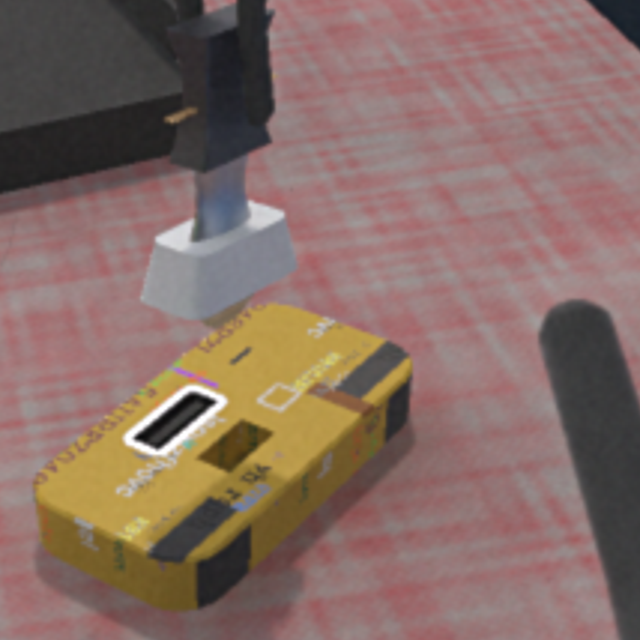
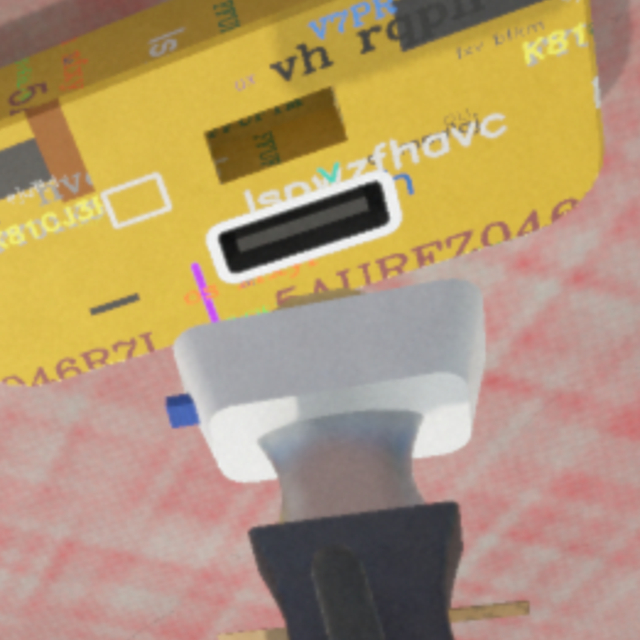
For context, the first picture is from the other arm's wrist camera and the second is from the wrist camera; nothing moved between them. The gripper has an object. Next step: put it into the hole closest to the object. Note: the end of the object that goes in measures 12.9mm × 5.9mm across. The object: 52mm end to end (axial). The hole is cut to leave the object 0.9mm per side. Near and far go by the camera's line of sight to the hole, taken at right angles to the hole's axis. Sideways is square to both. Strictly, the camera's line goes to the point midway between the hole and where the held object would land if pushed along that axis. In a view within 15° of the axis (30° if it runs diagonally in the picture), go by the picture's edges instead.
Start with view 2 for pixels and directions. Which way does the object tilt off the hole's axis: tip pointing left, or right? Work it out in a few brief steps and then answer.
Tip at (319, 300)
30 mm back along its center line: (353, 534)
If it were straight, that would be at (384, 515)
The difference has a component of 35.5 px left
At about 12.03 px/mm, that's 35.5 / 12.03 = 3.0 mm
Its tail end leans asin(3.0 / 30) = 6° that way, so its tip points right
=> right
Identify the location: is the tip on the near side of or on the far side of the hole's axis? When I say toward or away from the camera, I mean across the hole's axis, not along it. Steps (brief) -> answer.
View 2: tip at (319, 300), hole at (275, 136)
View 1: tip at (220, 322), hole at (235, 445)
Let g be the gap along the axis, d the offset away from view 2's camera, and s the offset to the right in view 2
s ≈ -0.7 mm
In view 2 it looks 17.2 mm out along the axis: 0.57 g + 0.82 d = 17.2
In view 1 it looks -2.6 mm across the axis (right is positive): -0.82 d - 0.58 s = -2.6
Solving: g = 24.9 mm, d = 3.7 mm
=> far side
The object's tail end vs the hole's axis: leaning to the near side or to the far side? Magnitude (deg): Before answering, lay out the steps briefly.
Tip at (319, 300)
30 mm back along its center line: (353, 534)
If it were straight, that would be at (384, 515)
The difference has a component of 12.5 px to the far side
At about 7.34 px/mm, that's 12.5 / 7.34 = 1.7 mm
Its tail end leans asin(1.7 / 30) = 3° that way, so its tip points to the near side
=> far side, 3 degrees
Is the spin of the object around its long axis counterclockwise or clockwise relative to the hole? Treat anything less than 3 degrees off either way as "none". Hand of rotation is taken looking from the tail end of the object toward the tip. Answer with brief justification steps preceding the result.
Across its tip, its midline runs from (292, 305) to (345, 295)
Matched to the hole, that would run from (293, 306) to (345, 293)
So it's rolled about 5° clockwise
=> clockwise
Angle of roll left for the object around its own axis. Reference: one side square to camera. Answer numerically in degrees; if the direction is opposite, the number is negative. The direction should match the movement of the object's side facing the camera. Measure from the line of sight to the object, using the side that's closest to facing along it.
1
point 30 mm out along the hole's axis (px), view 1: (235, 306)
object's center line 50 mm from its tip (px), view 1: (221, 32)
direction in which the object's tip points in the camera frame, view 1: [0.06, 0.81, 0.58]
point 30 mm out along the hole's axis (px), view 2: (327, 302)
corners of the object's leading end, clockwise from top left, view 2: (291, 296), (344, 286), (346, 303), (294, 313)
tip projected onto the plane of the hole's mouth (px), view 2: (277, 163)
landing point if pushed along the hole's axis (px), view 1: (221, 436)
